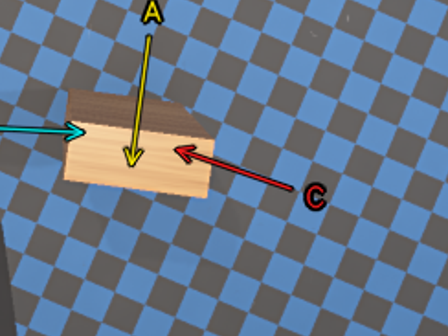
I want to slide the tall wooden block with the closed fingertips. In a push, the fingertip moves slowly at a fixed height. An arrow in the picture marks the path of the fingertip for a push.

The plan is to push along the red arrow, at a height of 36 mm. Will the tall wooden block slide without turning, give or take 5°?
Yes.
